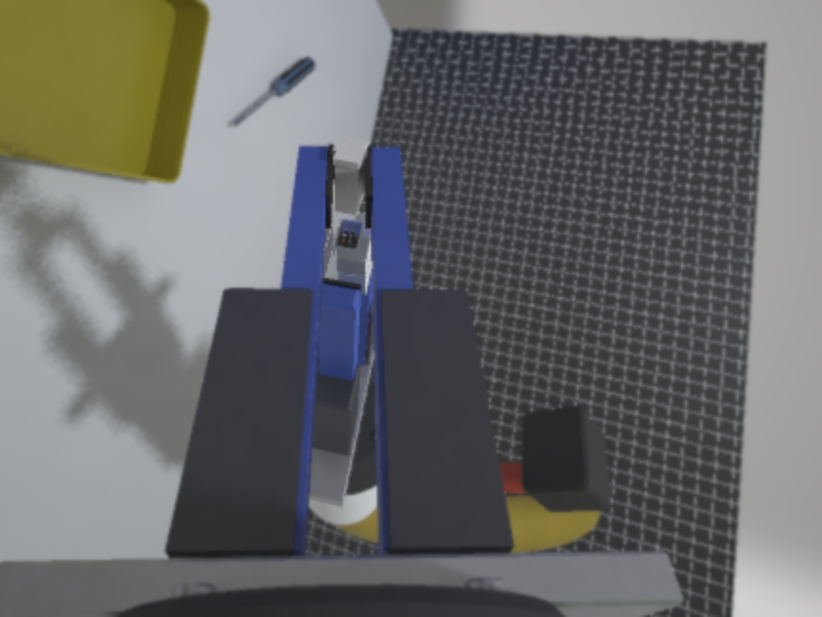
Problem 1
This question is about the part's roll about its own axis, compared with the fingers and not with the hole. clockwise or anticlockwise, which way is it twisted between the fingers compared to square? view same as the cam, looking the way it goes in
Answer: clockwise
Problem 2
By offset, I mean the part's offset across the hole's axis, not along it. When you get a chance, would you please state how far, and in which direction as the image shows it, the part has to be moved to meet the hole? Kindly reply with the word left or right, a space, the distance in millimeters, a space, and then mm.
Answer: left 1 mm
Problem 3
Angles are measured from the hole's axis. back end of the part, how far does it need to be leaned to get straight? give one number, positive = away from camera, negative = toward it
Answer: -10°
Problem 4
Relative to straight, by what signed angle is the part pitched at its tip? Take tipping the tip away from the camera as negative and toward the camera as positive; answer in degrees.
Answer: +10°
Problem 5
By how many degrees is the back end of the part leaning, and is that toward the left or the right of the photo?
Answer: 3°, toward the right.
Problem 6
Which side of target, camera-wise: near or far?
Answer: Far.
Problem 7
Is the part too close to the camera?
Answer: No.
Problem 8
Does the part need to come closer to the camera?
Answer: Yes.
